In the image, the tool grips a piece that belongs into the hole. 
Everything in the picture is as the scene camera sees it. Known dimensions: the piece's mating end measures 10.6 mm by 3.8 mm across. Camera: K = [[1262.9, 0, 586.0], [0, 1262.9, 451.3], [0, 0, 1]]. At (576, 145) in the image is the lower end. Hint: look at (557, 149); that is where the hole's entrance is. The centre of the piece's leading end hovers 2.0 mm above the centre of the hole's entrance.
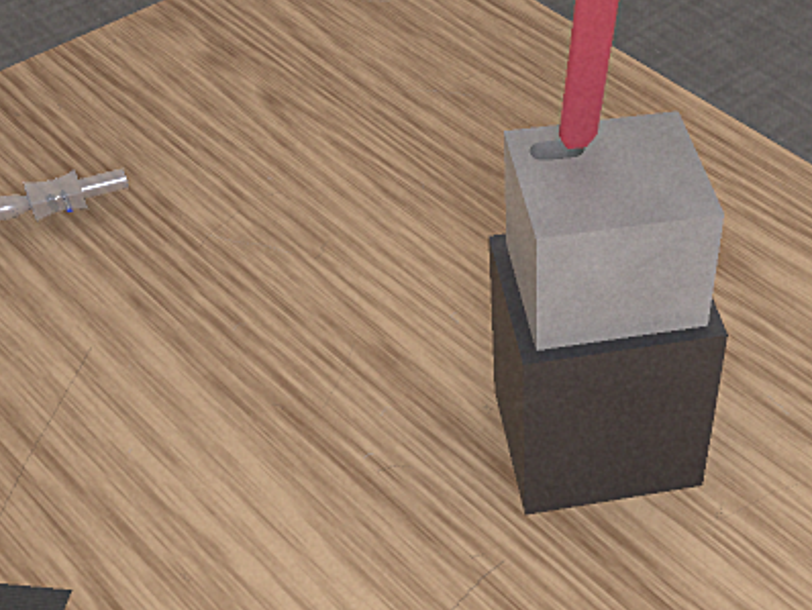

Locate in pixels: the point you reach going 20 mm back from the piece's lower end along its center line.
(585, 85)

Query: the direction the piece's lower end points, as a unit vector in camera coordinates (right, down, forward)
[-0.11, 0.55, 0.83]

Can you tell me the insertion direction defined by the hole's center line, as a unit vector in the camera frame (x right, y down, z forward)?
[-0.03, 0.63, 0.78]

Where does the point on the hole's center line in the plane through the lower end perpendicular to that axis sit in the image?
(557, 143)

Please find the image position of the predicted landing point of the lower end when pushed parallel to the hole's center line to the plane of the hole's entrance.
(576, 151)

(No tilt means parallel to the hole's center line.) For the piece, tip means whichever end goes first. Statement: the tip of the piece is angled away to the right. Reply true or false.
false

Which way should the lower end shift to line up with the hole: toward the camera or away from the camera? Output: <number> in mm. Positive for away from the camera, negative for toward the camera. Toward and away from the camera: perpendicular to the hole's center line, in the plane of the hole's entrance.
0

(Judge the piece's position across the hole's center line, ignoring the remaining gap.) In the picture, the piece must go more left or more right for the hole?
More left

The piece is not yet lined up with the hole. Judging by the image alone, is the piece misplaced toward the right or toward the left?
Toward the right

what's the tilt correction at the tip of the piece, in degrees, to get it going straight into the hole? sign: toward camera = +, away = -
+5°

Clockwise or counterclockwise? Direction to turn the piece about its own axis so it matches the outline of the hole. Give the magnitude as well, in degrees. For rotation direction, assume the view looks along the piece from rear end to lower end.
4 degrees clockwise
